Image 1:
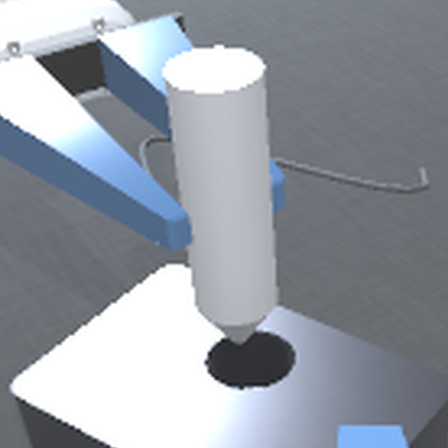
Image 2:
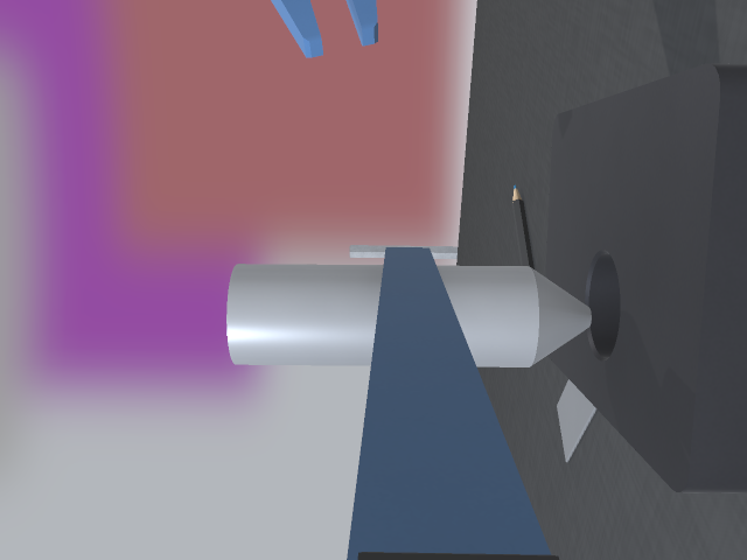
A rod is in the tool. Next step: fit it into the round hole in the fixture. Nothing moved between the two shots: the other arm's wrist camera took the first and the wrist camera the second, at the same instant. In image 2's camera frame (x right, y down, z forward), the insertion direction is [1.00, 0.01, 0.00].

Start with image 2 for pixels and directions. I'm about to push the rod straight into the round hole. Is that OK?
Not yet. Shift the rod 0.003 m toward the top of the picture and 0.005 m further from the camera. Then push it straight in.
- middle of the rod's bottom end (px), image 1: x=239, y=338
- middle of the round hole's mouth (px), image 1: x=250, y=359
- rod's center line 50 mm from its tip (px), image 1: x=227, y=212
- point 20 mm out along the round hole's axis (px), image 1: x=246, y=313
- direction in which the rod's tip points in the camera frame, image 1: [0.01, 0.70, 0.71]
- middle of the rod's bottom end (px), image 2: x=588, y=317
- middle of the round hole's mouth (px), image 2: x=601, y=305
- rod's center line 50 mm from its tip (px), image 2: x=404, y=315
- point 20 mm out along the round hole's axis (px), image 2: x=529, y=304
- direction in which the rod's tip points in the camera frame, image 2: [1.00, 0.01, -0.01]
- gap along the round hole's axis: 0.005 m
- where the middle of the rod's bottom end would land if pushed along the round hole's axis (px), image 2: x=607, y=317
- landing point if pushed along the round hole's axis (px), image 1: x=240, y=349
